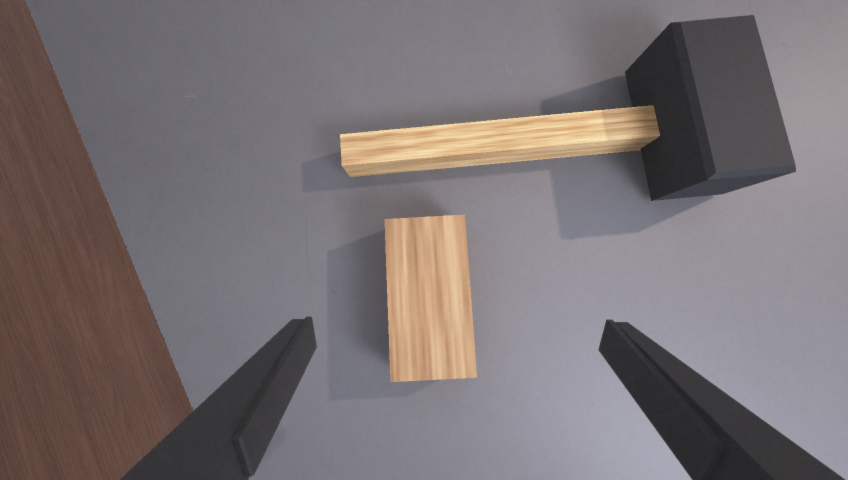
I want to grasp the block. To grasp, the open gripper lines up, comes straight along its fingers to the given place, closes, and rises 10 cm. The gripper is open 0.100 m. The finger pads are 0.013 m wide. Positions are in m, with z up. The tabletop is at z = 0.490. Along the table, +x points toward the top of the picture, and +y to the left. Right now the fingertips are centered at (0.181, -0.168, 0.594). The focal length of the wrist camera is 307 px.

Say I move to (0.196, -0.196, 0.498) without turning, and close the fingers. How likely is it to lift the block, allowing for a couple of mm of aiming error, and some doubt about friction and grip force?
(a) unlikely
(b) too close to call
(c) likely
a

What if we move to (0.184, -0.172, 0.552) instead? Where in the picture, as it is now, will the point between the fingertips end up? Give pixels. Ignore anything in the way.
(456, 313)

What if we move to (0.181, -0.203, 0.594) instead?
(558, 333)
